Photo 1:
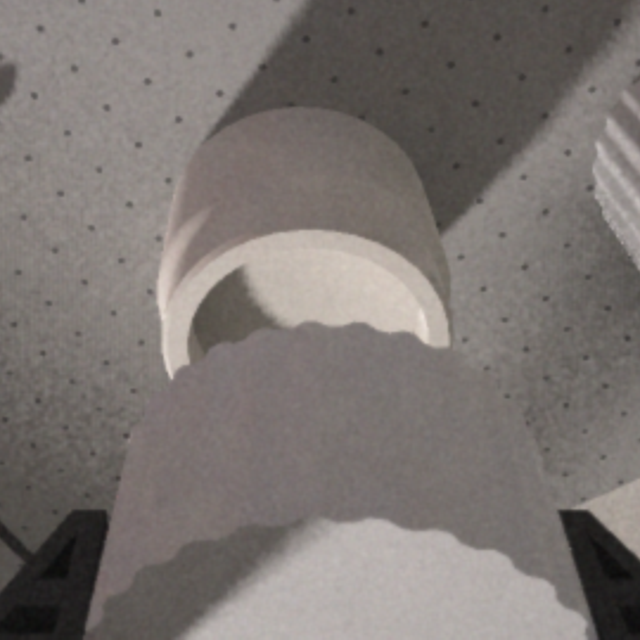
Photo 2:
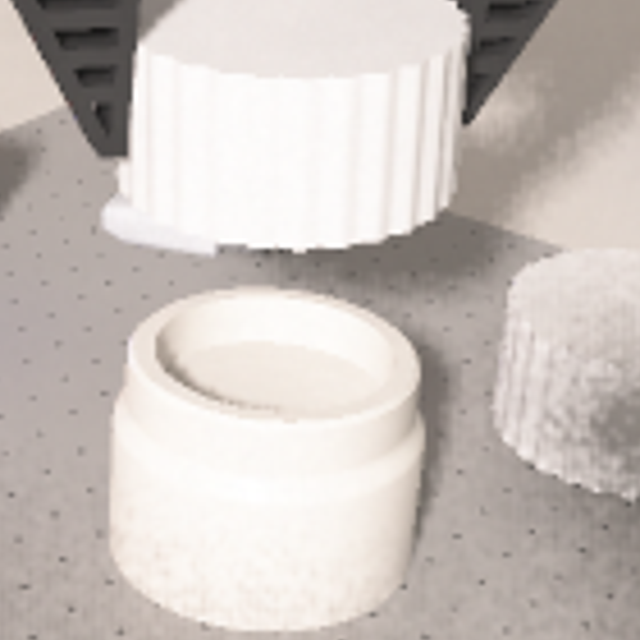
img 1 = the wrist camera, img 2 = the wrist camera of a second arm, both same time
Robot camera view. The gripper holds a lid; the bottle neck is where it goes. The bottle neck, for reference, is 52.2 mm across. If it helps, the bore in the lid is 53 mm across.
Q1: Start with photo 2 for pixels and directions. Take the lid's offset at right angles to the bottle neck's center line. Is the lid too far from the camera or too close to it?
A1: Too far from the camera, by 4.1 mm.

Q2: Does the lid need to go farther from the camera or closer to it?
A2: Closer to the camera, by 4.1 mm.

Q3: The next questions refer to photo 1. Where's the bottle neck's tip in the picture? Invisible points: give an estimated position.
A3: (307, 348)

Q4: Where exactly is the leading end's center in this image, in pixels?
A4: (330, 484)

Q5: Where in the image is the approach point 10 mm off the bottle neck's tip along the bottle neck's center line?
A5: (310, 390)

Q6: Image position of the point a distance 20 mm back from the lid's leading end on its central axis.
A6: (335, 626)

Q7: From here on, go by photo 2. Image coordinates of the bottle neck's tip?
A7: (274, 350)

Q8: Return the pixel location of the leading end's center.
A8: (286, 174)

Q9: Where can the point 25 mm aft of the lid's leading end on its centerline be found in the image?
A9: (290, 34)

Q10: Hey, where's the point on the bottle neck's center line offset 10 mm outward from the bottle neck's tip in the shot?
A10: (278, 300)

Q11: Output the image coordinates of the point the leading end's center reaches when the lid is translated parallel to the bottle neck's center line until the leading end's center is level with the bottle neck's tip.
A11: (274, 340)

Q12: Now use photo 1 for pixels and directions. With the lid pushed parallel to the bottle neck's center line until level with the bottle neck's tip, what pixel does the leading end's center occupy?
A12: (316, 331)
